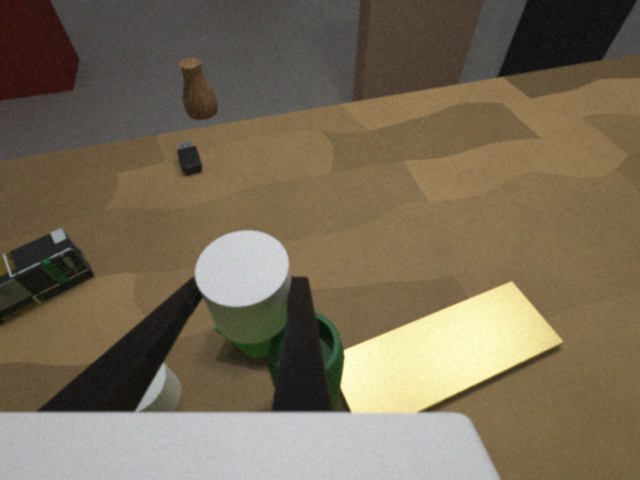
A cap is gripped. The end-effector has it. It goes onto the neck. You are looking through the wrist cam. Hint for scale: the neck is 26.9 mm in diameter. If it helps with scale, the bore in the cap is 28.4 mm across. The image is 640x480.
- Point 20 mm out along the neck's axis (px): [303, 318]
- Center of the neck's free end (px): [305, 342]
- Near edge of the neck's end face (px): [312, 375]
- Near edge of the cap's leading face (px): [258, 343]
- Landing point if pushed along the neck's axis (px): [253, 308]
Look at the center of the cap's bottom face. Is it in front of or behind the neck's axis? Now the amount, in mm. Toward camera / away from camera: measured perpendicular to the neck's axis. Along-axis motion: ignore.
19.0 mm behind
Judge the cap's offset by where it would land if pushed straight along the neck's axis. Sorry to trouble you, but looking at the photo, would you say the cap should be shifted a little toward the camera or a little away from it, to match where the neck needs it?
toward
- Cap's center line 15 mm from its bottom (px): [247, 286]
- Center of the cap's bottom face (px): [252, 306]
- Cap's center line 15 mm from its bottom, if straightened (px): [247, 287]
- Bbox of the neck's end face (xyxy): [271, 311, 339, 376]
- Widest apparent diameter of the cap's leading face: 81 px
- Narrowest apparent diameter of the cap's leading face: 69 px
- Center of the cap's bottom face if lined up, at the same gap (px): [305, 341]
